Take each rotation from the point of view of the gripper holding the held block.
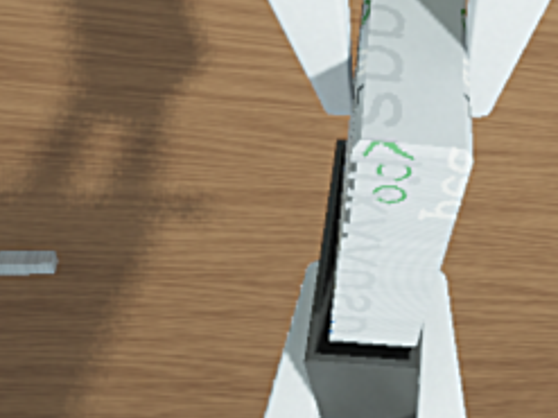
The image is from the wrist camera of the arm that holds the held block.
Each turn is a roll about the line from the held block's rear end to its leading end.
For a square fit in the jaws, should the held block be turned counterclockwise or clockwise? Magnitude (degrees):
counterclockwise, 1 deg
